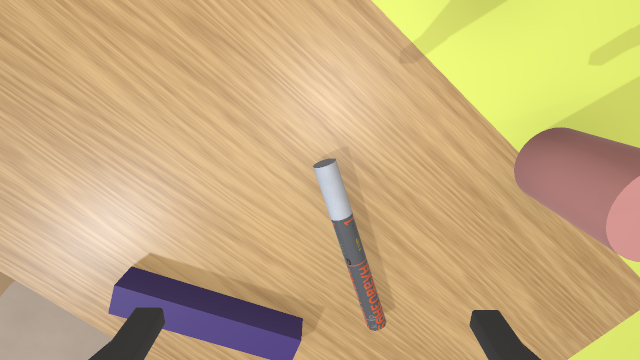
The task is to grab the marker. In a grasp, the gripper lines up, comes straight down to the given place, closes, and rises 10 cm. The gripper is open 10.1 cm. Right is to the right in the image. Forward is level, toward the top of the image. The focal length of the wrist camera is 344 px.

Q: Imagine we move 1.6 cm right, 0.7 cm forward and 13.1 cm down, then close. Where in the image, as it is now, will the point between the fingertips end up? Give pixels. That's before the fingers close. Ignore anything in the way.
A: (341, 173)

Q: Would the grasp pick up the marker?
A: Yes

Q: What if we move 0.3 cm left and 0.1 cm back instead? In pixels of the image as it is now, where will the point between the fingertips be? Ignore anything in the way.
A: (307, 320)

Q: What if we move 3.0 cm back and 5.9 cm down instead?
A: (318, 282)

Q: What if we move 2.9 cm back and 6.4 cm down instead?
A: (317, 275)

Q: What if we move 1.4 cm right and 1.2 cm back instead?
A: (358, 344)

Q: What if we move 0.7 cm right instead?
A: (339, 316)

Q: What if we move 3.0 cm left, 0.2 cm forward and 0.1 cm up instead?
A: (225, 314)

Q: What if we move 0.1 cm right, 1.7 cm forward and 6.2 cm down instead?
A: (321, 197)

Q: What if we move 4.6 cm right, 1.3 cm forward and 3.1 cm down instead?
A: (432, 236)
